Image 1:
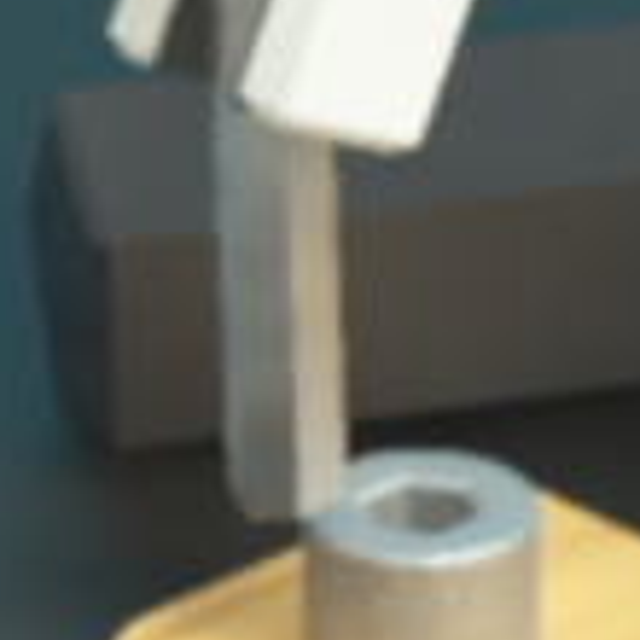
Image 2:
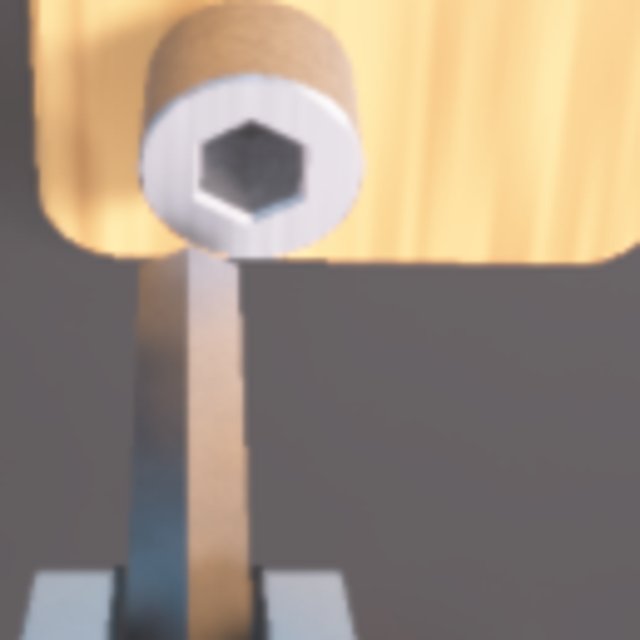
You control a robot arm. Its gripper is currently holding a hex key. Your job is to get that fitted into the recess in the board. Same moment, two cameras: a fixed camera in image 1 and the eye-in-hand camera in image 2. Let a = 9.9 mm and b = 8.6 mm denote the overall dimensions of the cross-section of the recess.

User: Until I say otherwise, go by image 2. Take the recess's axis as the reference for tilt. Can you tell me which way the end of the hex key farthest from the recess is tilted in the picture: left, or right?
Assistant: Right

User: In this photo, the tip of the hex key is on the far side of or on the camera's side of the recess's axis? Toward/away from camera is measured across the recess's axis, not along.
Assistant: Far side

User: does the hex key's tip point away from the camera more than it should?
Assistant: no

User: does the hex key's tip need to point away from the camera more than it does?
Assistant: yes

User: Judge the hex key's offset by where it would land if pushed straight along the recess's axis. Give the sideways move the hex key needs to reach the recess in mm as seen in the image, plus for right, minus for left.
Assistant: +5.1 mm

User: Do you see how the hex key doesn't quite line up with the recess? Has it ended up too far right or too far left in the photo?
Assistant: It's ended up too far left.
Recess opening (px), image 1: (420,504)
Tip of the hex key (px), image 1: (287,494)
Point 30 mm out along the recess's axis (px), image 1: (417,161)
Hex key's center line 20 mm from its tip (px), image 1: (278,272)
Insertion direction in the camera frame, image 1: [0.02, 0.94, 0.34]
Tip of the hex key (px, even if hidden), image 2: (188,282)
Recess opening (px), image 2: (250,172)
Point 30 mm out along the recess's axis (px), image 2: (253,448)
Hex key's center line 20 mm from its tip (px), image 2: (188,475)
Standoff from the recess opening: 2.5 mm
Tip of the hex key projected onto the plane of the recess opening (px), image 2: (189,262)
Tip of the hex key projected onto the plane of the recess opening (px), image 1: (287,522)
